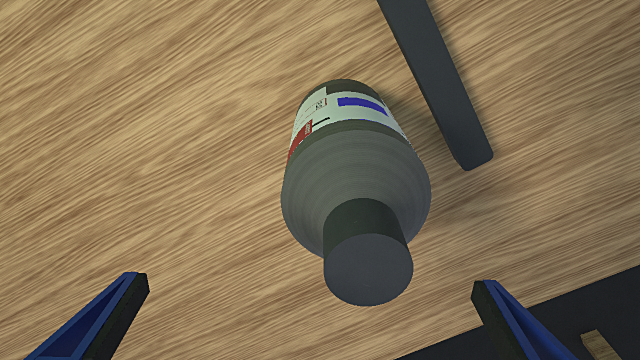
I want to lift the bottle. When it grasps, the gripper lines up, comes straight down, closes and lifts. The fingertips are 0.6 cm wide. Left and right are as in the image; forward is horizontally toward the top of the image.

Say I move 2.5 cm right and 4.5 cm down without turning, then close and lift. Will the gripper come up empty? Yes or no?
Yes
